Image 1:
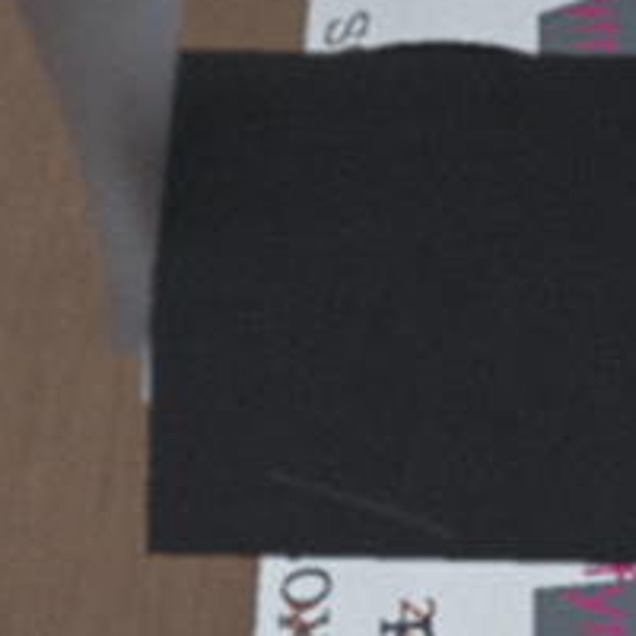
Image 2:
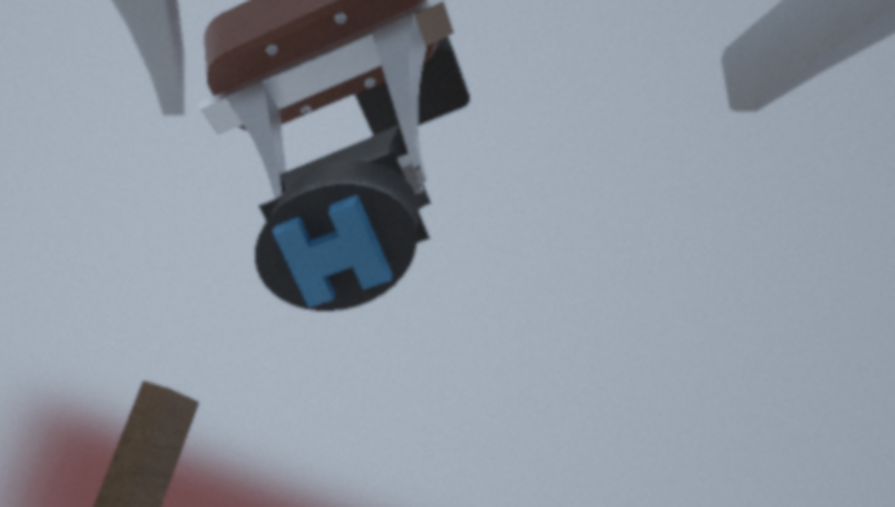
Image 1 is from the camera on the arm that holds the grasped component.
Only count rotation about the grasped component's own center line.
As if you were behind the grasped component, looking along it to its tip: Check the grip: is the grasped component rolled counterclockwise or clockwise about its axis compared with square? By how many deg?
clockwise, 1°
